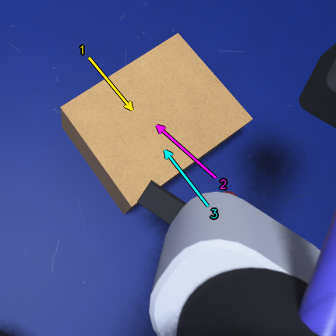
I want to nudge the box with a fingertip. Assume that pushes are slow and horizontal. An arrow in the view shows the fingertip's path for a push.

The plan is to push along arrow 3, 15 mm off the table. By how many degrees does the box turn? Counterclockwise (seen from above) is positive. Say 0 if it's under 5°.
0
